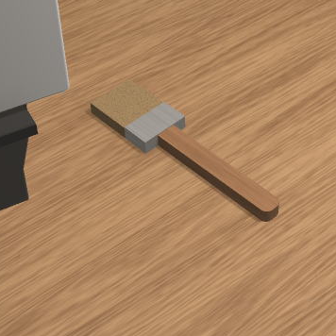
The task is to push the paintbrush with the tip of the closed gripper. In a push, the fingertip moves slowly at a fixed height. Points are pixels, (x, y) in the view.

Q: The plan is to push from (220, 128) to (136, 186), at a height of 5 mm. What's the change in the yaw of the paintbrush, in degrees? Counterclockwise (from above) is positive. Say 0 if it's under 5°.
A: -47

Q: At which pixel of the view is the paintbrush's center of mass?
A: (170, 137)

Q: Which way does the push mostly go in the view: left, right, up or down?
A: left
